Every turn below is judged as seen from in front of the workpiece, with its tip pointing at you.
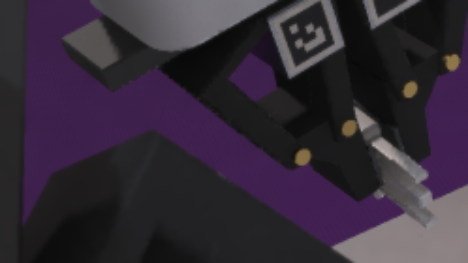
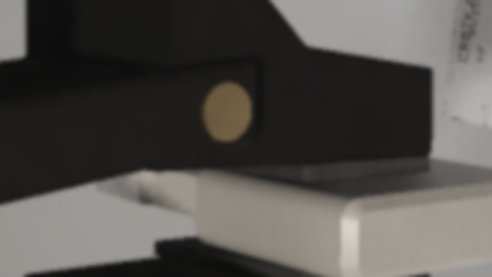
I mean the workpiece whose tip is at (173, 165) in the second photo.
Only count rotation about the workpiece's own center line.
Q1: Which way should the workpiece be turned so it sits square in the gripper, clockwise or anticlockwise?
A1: anticlockwise

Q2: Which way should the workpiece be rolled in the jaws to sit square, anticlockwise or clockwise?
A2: anticlockwise
